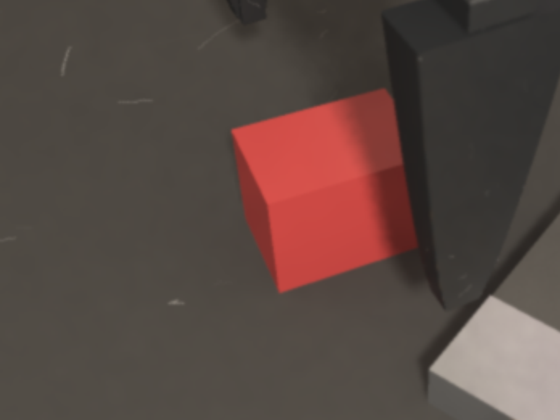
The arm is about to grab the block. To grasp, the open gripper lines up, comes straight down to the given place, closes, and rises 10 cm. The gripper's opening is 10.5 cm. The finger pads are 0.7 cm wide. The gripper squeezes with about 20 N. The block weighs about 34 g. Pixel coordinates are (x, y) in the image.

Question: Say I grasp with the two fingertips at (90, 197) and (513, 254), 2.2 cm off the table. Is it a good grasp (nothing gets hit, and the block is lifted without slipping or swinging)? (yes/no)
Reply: no
